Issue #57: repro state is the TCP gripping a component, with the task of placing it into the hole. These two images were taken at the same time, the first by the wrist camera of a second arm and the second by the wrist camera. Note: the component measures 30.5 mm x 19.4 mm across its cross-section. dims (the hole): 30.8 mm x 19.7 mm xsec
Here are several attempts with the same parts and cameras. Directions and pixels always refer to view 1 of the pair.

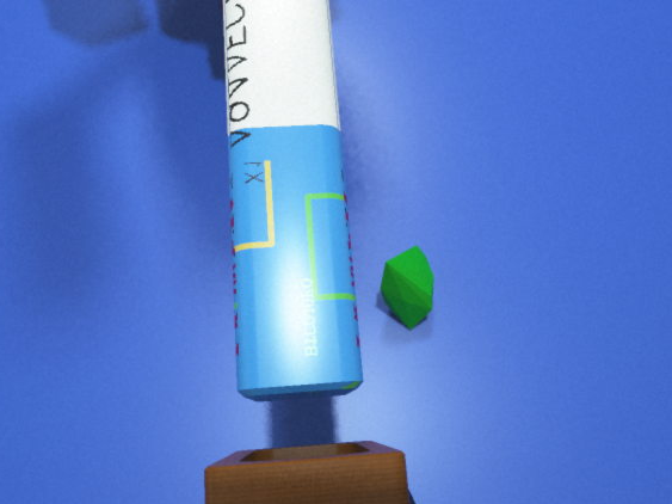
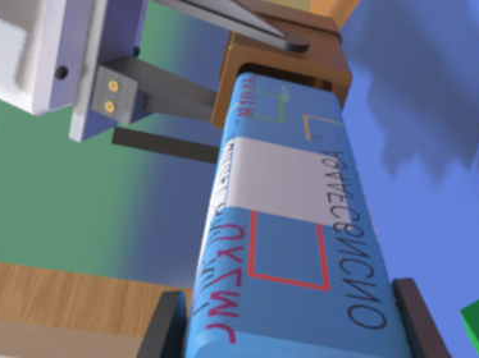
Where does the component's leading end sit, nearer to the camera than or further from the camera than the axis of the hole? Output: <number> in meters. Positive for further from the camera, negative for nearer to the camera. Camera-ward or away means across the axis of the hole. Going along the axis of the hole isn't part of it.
0.0000
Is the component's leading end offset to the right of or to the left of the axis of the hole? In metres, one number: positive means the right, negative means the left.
-0.0001
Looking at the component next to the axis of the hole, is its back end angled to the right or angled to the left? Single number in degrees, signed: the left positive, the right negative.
0.2
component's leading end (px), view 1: (301, 395)
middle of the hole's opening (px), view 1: (305, 451)
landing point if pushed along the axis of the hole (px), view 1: (304, 451)
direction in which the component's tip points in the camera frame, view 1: [0.08, 0.97, -0.23]

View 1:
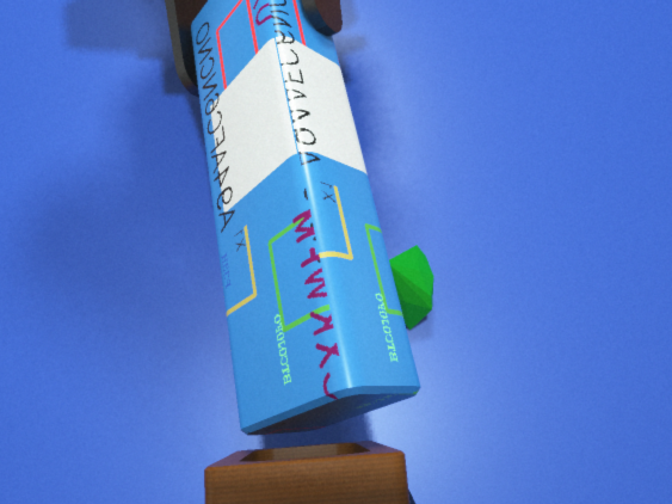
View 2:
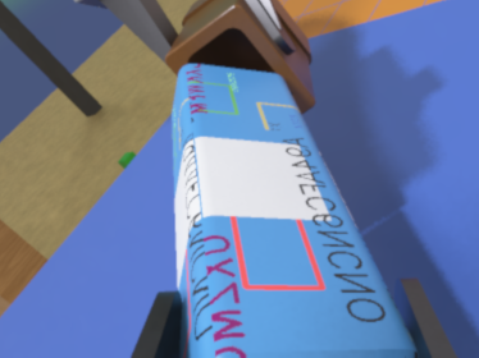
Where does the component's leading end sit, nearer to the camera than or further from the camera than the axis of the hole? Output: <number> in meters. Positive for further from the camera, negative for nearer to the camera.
0.0005
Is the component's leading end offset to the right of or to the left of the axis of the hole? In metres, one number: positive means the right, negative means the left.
0.0045
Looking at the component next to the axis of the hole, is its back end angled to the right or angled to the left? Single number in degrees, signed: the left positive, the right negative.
6.3
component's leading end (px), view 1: (328, 415)
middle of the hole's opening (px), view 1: (305, 451)
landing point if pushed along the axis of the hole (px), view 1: (331, 448)
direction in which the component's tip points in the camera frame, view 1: [0.19, 0.91, -0.37]

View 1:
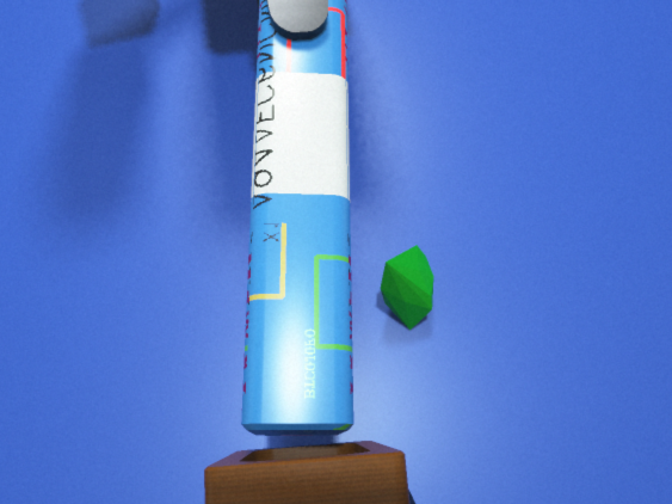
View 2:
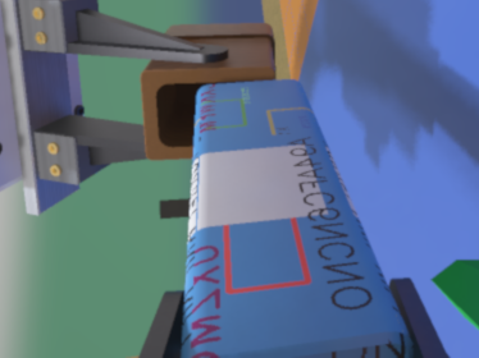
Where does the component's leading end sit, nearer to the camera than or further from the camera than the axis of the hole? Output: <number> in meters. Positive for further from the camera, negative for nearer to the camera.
0.0120
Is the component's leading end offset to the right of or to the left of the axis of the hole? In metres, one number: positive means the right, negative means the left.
-0.0012
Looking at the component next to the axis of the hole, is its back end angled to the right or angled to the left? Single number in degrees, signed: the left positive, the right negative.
-4.2
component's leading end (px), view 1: (297, 433)
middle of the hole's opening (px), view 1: (305, 451)
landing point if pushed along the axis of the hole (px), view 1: (298, 447)
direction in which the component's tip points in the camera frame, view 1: [0.00, 0.95, -0.30]

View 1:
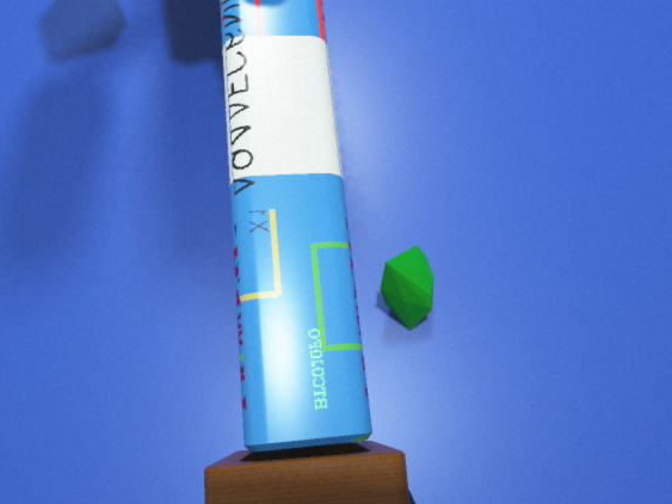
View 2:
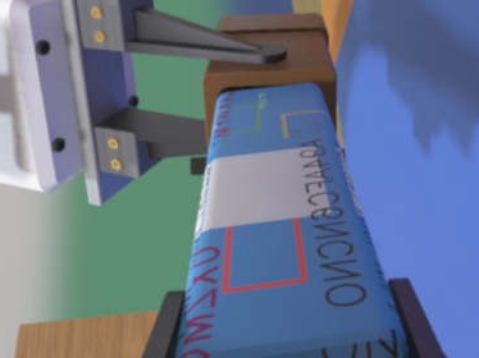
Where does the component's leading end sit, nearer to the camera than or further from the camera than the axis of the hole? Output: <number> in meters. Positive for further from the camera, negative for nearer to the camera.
0.0001
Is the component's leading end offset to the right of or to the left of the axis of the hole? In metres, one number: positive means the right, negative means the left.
0.0000
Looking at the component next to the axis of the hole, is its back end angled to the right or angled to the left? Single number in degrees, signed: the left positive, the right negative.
1.4
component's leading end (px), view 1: (304, 445)
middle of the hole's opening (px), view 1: (305, 451)
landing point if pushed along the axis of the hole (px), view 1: (305, 451)
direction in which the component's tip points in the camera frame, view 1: [0.10, 0.96, -0.27]

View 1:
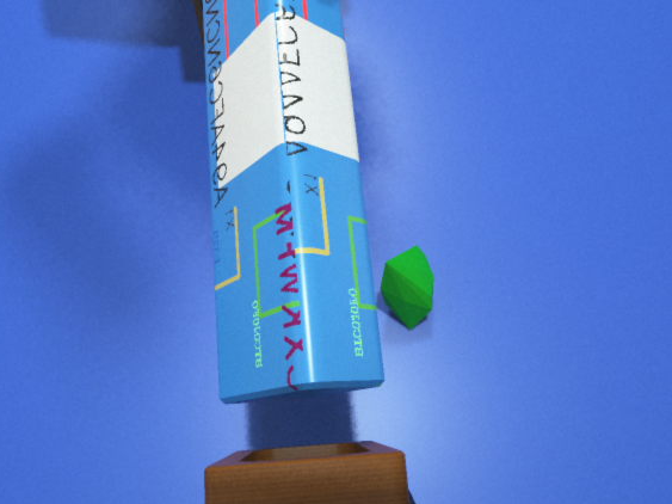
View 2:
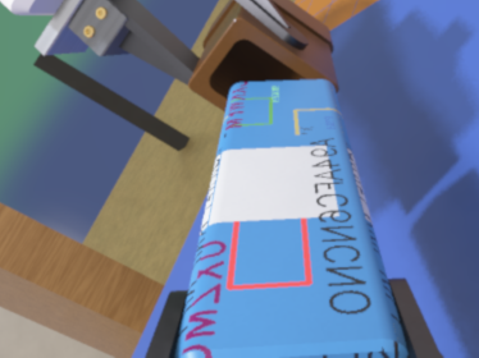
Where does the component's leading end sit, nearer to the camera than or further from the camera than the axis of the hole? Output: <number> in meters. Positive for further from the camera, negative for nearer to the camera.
0.0069
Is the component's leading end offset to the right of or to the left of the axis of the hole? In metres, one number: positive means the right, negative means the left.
-0.0005
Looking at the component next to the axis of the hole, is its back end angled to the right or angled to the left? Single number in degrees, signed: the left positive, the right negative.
1.1
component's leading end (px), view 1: (299, 395)
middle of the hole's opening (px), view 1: (305, 451)
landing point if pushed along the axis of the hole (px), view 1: (302, 448)
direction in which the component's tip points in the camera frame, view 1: [0.09, 0.97, -0.24]

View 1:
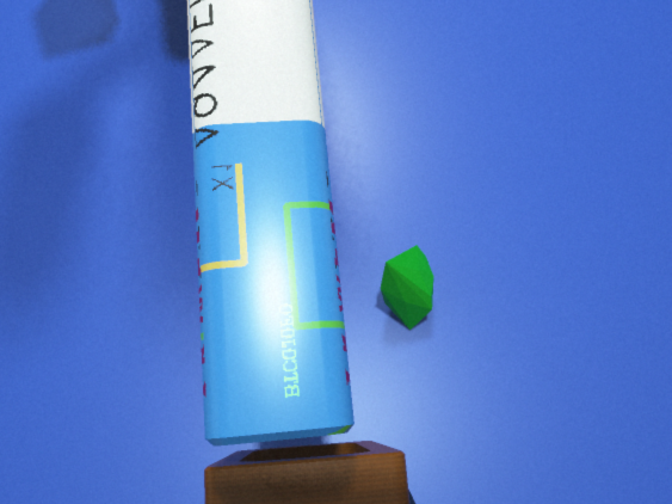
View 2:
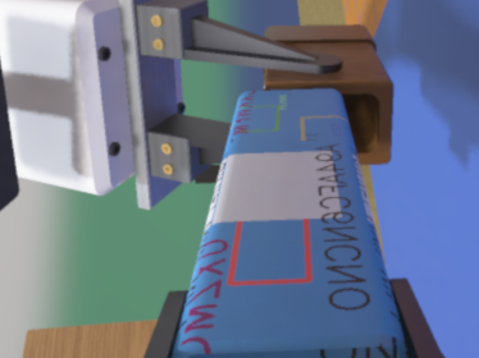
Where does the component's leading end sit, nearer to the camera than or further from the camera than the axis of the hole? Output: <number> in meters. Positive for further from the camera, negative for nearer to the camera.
-0.0114
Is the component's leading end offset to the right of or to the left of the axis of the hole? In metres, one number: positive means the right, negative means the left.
-0.0034
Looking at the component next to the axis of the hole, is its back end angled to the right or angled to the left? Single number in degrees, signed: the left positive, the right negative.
1.1
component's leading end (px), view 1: (282, 435)
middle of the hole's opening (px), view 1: (305, 451)
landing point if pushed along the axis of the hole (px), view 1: (283, 457)
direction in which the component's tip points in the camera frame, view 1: [0.09, 0.97, -0.22]
